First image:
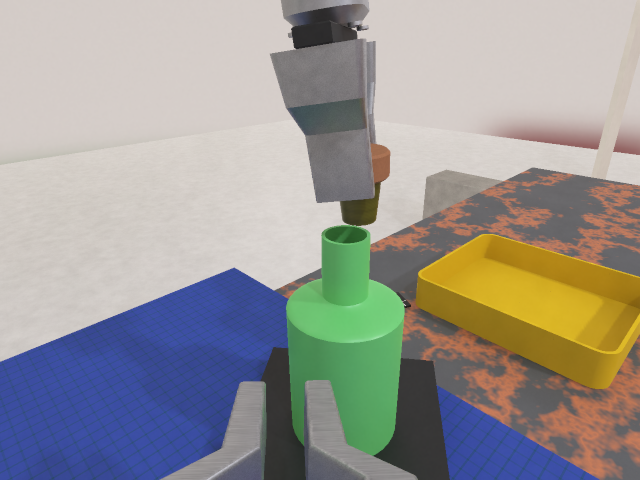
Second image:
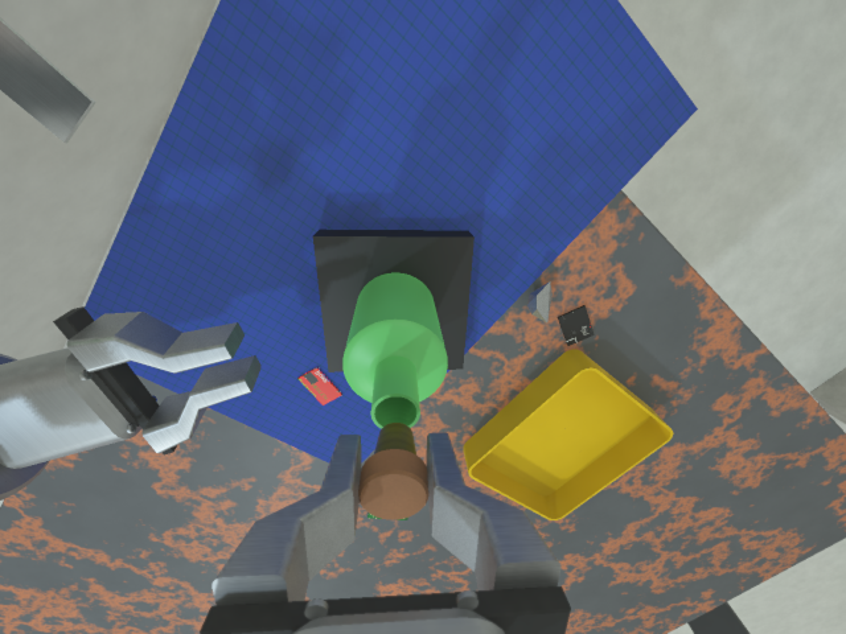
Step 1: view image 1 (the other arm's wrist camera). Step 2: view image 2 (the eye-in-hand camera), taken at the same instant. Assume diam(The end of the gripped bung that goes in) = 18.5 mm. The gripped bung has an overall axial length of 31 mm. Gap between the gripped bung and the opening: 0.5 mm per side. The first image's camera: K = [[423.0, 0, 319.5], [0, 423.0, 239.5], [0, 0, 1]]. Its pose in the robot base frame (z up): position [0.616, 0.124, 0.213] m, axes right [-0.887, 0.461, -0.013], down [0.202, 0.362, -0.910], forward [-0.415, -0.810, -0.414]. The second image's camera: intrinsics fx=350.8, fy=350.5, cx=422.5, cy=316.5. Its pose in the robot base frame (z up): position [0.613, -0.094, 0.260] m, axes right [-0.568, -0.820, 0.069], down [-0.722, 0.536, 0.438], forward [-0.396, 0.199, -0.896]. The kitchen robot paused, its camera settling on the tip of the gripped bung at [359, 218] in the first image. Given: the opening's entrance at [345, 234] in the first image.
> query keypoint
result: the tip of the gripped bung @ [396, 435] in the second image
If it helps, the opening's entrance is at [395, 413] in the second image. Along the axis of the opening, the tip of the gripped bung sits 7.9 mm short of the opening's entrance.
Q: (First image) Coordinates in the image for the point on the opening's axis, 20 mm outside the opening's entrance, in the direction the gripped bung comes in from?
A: [346, 192]
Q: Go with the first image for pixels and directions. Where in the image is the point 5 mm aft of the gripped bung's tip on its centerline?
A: [359, 208]
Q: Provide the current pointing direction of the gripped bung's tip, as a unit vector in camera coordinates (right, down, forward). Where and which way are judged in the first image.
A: [0.04, 0.90, 0.44]
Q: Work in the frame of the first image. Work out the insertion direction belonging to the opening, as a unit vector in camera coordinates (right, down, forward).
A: [0.01, 0.91, 0.41]
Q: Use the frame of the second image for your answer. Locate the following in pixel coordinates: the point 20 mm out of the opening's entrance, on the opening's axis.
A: [395, 447]
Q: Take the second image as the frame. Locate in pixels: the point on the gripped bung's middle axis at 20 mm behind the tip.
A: [394, 472]
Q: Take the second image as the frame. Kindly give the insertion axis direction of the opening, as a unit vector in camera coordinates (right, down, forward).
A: [-0.07, -0.44, 0.90]
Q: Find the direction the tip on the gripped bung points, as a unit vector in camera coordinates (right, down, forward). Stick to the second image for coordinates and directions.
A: [-0.04, -0.41, 0.91]
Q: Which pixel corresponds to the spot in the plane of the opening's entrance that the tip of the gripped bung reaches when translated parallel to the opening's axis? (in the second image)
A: [396, 423]
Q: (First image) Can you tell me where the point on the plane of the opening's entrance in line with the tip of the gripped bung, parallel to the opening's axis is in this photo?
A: [358, 235]
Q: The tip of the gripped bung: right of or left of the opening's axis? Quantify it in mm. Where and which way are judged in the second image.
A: 0.2 mm right
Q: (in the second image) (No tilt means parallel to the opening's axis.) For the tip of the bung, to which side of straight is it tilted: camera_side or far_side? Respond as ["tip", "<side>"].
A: ["tip", "far_side"]
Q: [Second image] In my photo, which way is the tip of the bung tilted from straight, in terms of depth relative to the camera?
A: Away from the camera
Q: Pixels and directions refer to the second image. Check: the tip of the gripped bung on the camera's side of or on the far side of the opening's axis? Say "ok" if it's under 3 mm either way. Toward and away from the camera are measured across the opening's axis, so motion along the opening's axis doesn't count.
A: Far side
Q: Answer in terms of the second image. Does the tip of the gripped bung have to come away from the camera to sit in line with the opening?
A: No
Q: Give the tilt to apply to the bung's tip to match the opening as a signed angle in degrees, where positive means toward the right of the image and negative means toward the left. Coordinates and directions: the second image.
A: -2°
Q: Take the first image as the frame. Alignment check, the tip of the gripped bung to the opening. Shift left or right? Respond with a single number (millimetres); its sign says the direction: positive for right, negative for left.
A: -5.8
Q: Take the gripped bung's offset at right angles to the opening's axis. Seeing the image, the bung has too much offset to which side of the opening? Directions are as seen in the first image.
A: The right
